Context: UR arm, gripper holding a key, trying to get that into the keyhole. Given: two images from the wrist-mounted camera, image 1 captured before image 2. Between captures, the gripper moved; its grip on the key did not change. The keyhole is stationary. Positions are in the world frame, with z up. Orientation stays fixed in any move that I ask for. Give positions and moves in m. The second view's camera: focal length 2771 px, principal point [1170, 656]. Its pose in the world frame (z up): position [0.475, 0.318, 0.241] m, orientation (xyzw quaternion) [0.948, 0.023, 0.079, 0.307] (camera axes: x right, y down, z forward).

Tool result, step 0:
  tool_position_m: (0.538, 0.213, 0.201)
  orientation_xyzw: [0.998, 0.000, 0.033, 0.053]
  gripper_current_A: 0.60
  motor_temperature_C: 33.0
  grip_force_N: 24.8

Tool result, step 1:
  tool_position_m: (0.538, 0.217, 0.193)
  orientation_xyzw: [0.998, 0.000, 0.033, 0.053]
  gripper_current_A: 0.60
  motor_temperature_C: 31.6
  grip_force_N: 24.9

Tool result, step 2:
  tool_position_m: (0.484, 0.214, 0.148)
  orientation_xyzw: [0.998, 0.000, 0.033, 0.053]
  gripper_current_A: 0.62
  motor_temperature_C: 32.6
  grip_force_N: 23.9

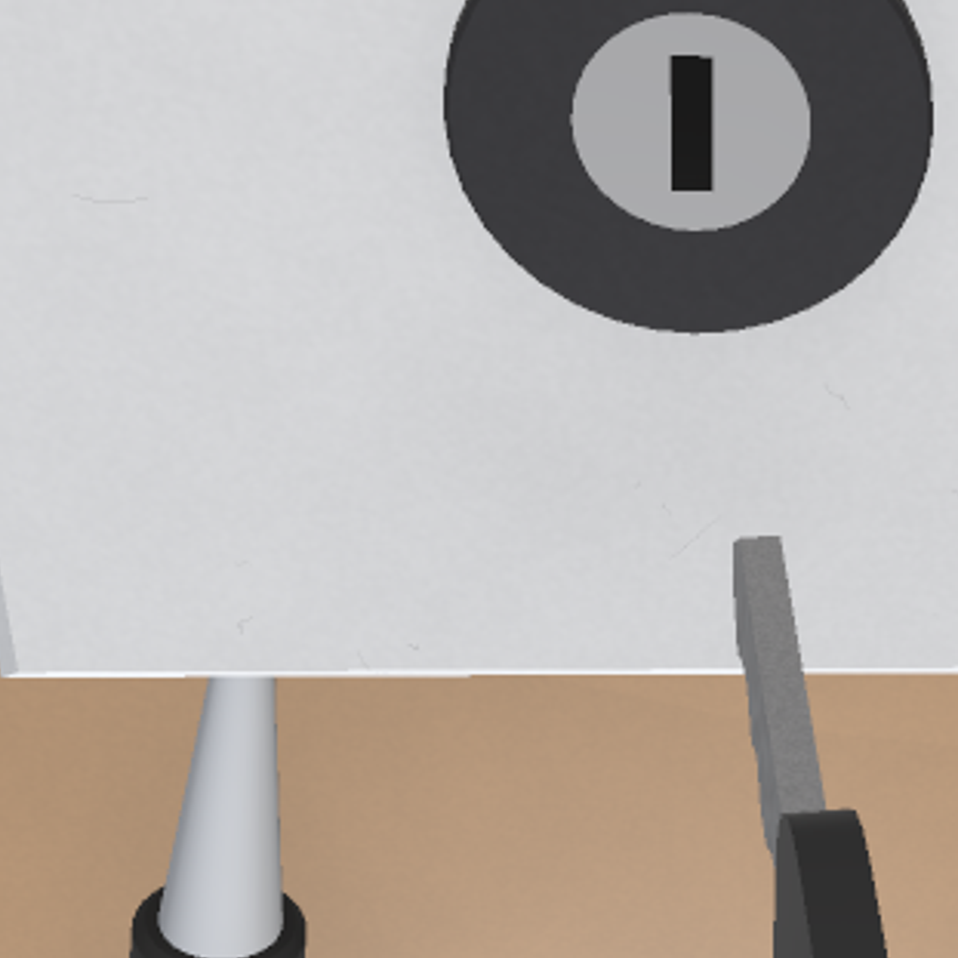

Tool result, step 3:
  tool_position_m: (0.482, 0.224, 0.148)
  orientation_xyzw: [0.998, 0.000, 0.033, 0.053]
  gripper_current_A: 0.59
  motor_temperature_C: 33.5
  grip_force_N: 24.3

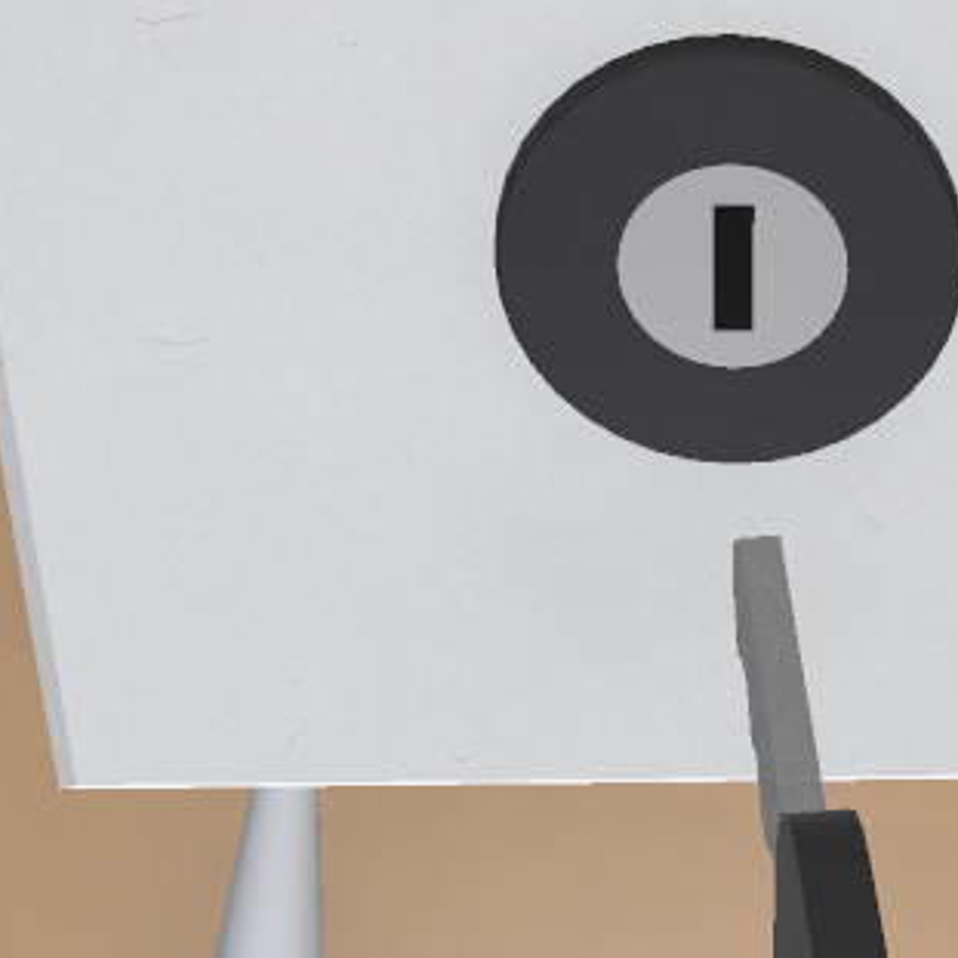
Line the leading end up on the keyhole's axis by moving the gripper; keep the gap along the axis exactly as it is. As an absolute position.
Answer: (0.481, 0.224, 0.148)
